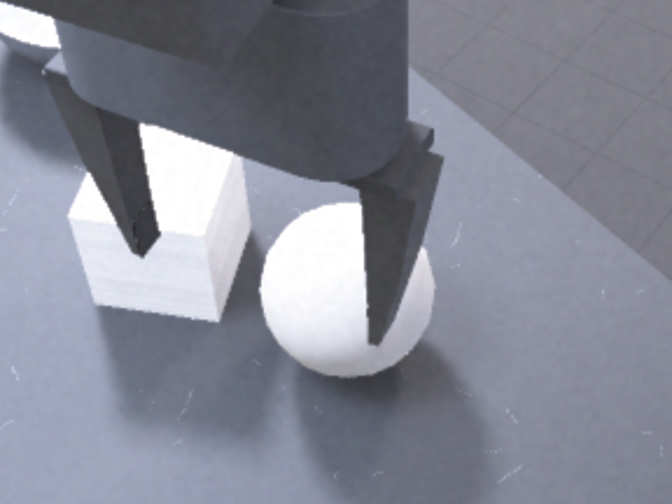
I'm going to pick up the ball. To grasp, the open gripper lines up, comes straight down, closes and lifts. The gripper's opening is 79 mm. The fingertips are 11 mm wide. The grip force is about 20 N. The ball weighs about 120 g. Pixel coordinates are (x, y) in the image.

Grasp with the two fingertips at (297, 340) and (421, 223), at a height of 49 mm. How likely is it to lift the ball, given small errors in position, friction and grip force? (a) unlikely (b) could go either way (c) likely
b
